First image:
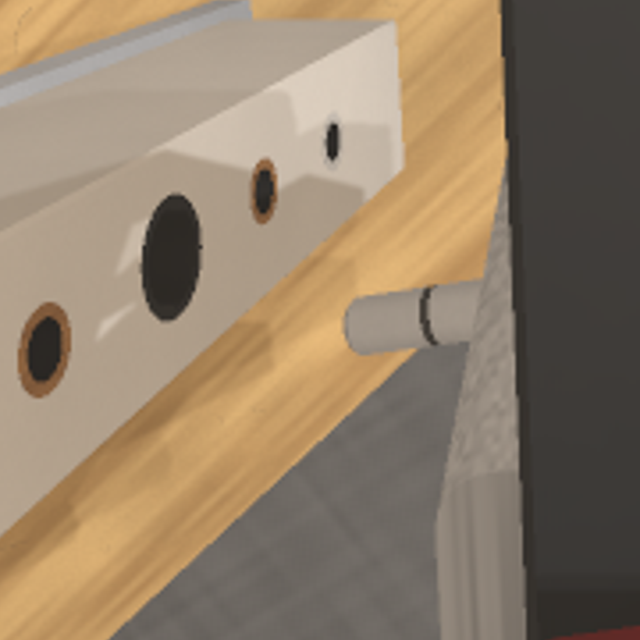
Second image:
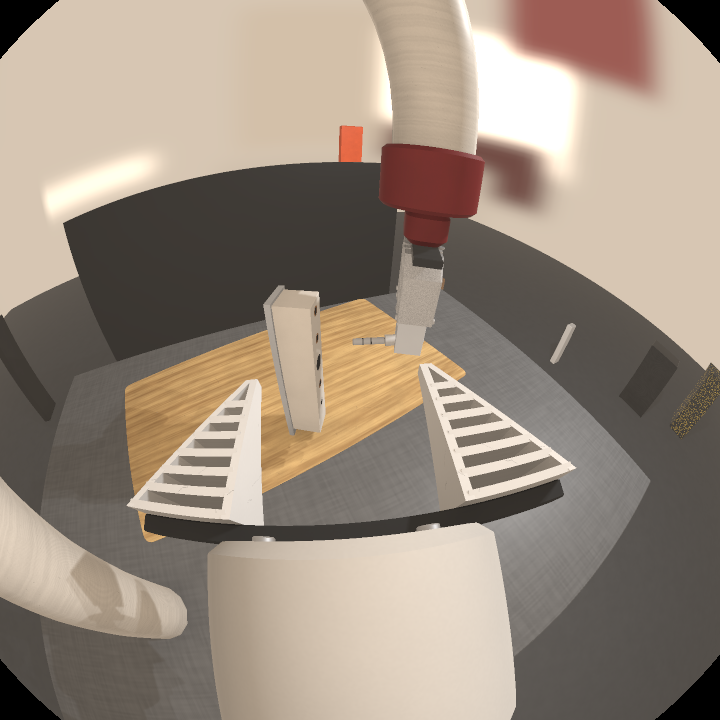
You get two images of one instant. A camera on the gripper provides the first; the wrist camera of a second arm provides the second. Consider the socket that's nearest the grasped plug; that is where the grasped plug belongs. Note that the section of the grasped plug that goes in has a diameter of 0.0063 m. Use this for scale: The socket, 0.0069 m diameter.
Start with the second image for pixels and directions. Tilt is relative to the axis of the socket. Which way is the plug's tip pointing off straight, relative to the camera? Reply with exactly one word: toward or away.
toward
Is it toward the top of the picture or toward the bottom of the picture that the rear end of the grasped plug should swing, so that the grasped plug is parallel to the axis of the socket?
down
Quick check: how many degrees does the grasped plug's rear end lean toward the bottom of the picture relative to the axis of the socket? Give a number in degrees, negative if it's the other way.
-9
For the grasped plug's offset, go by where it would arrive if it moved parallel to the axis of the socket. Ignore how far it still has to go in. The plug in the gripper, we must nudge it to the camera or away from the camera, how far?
To the camera, 2.4 mm.
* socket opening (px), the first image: (45,349)
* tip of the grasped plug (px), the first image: (352,327)
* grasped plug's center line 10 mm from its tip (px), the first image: (440,314)
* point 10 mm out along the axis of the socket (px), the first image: (137,349)
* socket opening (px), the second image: (317,338)
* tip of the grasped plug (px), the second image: (352,341)
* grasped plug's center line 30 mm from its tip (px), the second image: (385,340)
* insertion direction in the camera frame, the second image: [-0.99, -0.11, 0.08]
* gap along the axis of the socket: 0.0328 m
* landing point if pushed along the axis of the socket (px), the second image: (317,338)
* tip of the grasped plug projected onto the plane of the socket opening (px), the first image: (50,327)
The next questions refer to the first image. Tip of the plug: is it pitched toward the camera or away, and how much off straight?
Away, 7°
